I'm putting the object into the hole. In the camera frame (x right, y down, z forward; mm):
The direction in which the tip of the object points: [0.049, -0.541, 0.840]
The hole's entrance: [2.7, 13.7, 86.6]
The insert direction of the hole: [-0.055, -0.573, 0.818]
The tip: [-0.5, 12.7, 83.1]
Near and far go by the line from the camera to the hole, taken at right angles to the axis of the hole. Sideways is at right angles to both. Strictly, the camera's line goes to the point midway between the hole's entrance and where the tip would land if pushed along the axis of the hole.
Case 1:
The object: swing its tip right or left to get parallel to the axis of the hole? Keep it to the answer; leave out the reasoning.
Left

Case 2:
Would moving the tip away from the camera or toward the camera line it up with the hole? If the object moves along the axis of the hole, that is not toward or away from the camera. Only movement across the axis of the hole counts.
Away

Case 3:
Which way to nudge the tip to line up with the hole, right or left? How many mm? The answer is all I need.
3.0 mm right

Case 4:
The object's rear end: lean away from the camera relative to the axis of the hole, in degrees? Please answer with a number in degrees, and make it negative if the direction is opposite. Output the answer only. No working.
-2.7
